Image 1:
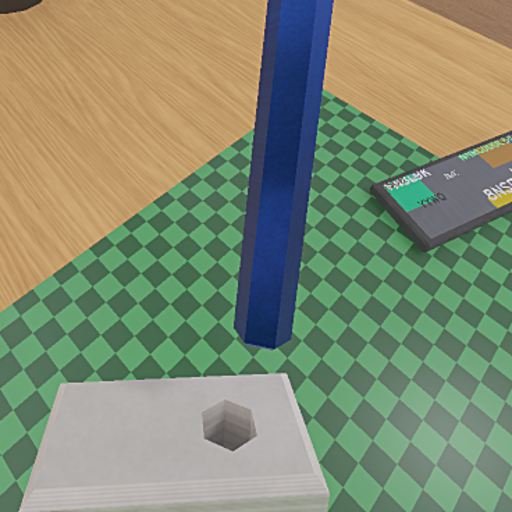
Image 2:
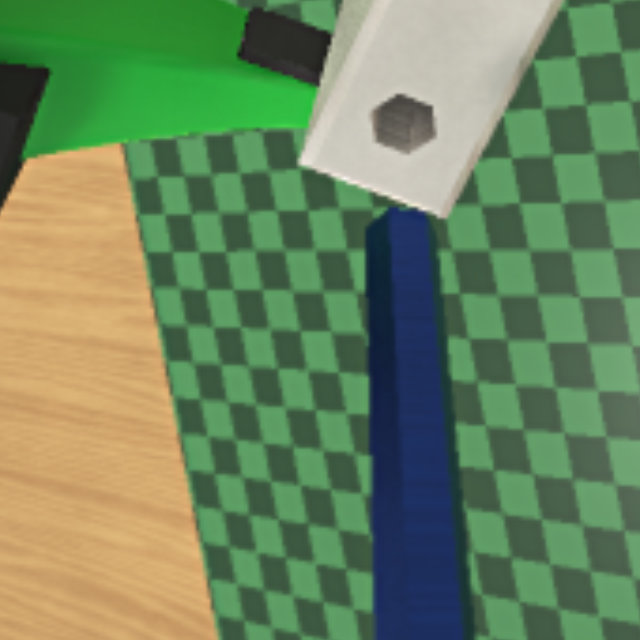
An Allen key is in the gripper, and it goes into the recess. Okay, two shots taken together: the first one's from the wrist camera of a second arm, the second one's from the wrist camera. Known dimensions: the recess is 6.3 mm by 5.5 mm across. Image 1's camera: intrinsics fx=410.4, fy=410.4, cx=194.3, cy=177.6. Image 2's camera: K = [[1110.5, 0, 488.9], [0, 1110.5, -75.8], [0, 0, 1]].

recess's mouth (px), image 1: (228, 423)
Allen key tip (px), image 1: (261, 336)
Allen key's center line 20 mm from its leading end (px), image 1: (283, 144)
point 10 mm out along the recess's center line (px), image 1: (231, 345)
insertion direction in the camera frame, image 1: [0.00, 0.95, 0.30]
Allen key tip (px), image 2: (400, 228)
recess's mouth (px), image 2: (403, 124)
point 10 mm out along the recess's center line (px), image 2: (394, 192)
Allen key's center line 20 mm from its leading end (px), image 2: (414, 455)
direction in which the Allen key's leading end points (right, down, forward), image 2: [-0.11, -0.52, 0.85]
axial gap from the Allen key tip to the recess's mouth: 9.3 mm
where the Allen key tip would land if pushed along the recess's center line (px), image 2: (408, 162)
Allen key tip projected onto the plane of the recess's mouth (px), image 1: (257, 406)

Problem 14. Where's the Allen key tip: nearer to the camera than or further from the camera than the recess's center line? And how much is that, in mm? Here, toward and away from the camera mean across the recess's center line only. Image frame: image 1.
2.6 mm further

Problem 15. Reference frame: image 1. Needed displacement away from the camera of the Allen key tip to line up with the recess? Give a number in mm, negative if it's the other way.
-2.6

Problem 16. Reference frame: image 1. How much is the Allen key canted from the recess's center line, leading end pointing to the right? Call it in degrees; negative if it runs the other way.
-3

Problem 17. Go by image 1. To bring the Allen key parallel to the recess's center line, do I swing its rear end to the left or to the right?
left

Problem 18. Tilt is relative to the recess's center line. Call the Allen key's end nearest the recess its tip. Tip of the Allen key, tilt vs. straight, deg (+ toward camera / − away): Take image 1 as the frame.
11°

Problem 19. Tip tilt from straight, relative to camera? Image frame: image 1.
11° toward the camera.

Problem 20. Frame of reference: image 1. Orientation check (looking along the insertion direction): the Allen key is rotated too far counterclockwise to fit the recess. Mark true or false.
True

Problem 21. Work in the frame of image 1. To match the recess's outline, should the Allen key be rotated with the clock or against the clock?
with

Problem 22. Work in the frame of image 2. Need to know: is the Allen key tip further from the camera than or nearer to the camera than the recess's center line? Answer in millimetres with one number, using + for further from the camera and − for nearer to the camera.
+3.9

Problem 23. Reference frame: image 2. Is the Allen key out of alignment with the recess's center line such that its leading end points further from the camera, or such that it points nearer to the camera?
nearer

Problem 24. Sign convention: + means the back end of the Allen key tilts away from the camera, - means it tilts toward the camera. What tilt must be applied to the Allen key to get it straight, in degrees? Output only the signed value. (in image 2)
-8
